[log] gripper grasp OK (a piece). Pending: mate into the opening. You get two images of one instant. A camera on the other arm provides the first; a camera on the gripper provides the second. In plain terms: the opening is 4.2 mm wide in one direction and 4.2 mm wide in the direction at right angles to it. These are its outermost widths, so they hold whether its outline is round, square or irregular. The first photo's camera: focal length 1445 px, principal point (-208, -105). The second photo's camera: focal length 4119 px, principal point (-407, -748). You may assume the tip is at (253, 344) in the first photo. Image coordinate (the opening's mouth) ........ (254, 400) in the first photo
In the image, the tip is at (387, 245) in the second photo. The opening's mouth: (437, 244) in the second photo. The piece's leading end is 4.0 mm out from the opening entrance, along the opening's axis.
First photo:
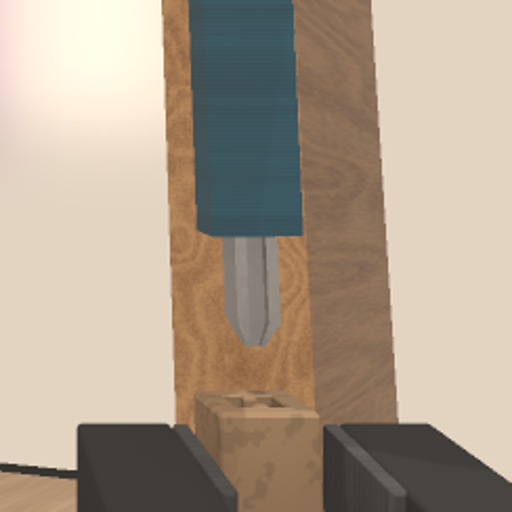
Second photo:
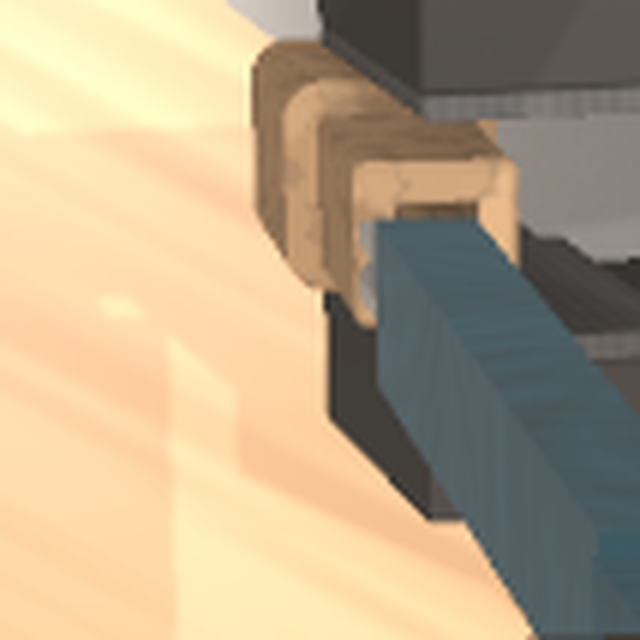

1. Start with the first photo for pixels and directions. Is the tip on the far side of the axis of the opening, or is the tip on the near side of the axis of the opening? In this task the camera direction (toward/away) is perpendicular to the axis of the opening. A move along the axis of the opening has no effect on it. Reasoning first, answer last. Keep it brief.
The first photo: tip at (253, 344), opening at (254, 400)
The second photo: tip at (387, 245), opening at (437, 244)
Let g be the gap along the axis, d the offset away from the first photo's camera, and s the offset to the right in the first photo
s ≈ 0.1 mm
In the first photo it looks 4.6 mm out along the axis: 0.98 g + 0.22 d = 4.6
In the second photo it looks -1.4 mm out along the axis: 0.32 g - 0.76 d - 0.56 s = -1.4
Solving: g = 3.9 mm, d = 3.4 mm
Answer: far side
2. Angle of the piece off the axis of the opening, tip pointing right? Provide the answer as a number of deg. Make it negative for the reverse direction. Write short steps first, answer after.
Tip at (253, 344)
20 mm back along its center line: (244, 113)
If it were straight, that would be at (245, 113)
The difference has a component of 1.4 px left
At about 11.84 px/mm, that's 1.4 / 11.84 = 0.1 mm
Its rear end leans asin(0.1 / 20) = 0° that way
Answer: 0
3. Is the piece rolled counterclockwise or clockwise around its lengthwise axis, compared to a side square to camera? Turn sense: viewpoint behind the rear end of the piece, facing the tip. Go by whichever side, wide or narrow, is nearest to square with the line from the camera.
counterclockwise
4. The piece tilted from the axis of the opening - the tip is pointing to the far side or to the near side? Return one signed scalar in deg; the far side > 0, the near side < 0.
0
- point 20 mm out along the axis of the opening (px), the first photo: (246, 161)
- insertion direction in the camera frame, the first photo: [0.00, 0.99, -0.11]
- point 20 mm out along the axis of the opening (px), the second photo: (528, 360)
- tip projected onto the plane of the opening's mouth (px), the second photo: (371, 224)
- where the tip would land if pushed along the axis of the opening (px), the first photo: (255, 391)
